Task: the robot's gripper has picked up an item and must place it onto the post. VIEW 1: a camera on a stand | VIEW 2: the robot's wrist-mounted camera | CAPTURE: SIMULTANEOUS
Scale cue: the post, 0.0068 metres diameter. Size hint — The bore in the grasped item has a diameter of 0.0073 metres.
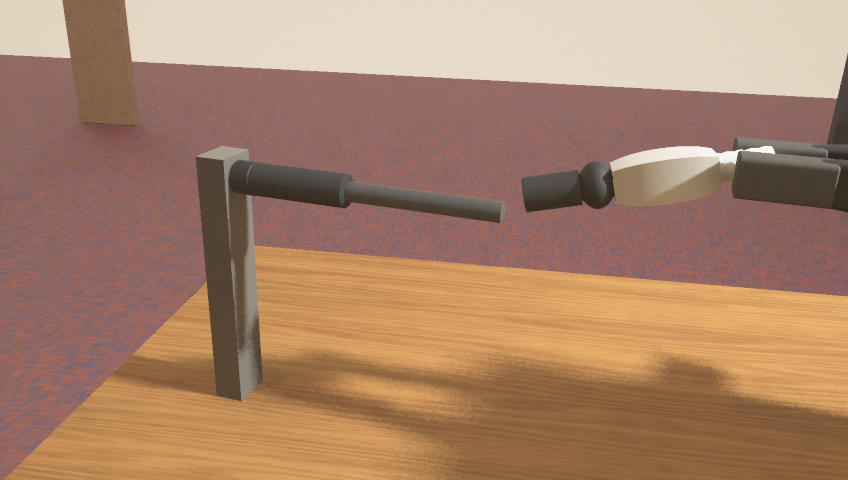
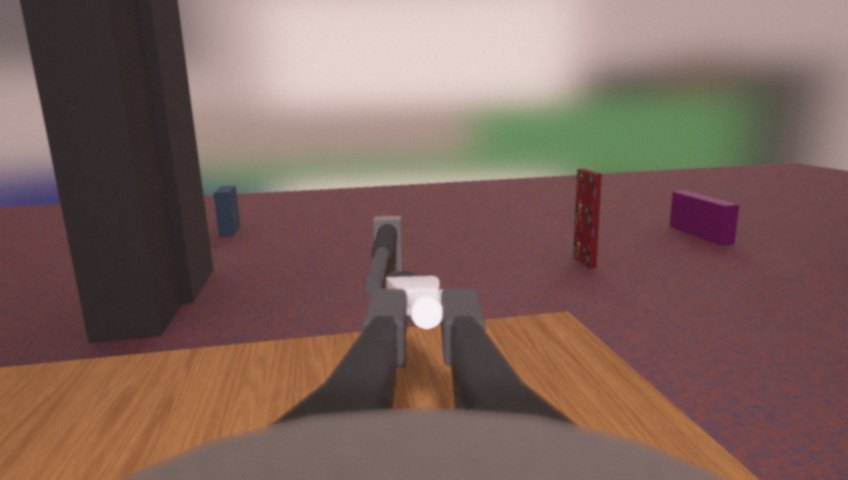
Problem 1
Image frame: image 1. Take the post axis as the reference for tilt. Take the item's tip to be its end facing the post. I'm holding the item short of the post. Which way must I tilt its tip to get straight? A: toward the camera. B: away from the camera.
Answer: B

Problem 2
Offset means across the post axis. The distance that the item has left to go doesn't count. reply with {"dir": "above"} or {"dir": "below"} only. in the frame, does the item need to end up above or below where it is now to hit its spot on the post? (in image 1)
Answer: {"dir": "below"}

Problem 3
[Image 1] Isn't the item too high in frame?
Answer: Yes

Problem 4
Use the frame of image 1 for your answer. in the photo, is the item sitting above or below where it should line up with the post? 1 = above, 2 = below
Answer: 1

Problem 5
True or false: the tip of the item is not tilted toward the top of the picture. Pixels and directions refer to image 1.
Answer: True

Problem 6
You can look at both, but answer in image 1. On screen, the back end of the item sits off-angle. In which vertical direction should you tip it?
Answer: Down

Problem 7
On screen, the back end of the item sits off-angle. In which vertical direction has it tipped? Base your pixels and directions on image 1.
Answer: Up

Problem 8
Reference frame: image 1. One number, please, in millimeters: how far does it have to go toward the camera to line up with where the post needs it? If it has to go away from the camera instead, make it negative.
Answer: +9.2 mm
